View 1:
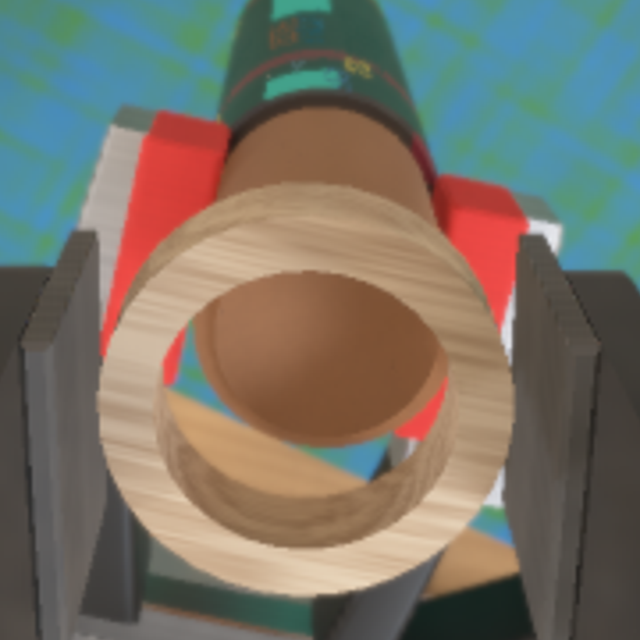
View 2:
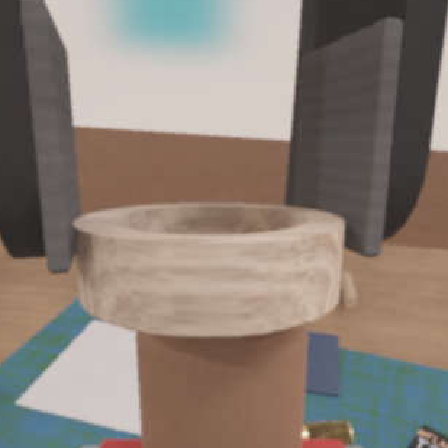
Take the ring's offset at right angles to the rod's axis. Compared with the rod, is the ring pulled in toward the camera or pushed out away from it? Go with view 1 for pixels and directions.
Pushed out

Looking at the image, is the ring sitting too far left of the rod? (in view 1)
Yes

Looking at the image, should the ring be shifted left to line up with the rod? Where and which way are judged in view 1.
No
